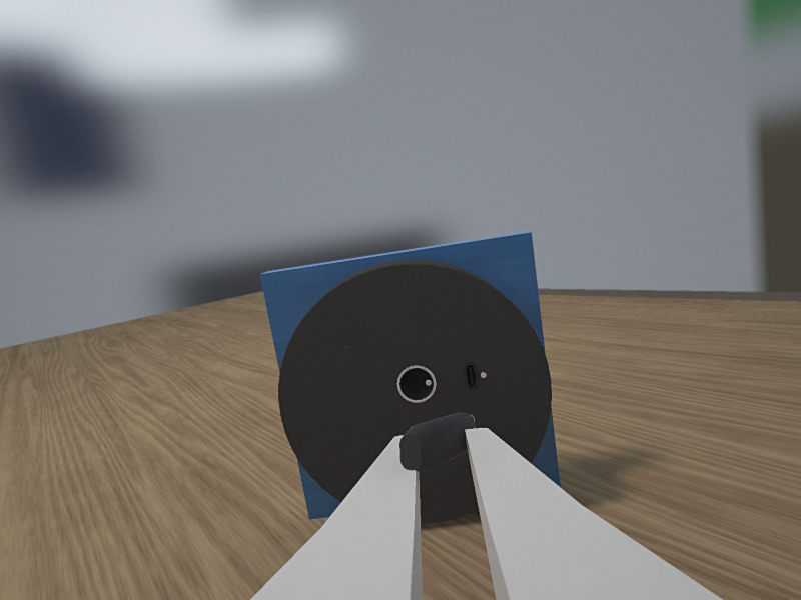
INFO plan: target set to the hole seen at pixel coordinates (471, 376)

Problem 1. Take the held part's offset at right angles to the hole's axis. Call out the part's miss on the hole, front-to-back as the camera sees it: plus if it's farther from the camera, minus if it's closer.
+5.6 mm

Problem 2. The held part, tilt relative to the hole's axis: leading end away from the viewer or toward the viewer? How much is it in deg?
22° away

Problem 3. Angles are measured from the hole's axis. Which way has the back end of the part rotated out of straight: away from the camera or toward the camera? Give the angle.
Toward the camera, 22°

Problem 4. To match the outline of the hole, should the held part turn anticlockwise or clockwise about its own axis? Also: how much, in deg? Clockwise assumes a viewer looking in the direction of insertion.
2° anticlockwise

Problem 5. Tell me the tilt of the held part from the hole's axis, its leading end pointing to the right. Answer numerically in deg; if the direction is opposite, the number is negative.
20

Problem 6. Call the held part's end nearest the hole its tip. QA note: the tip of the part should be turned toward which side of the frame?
Left
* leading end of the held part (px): (471, 428)
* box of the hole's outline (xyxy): [465, 364, 476, 388]
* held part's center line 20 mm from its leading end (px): (446, 437)
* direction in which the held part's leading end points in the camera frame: [0.46, 0.10, 0.88]
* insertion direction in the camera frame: [0.04, -0.16, 0.99]
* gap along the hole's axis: 29.9 mm
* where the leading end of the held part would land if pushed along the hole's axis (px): (462, 394)
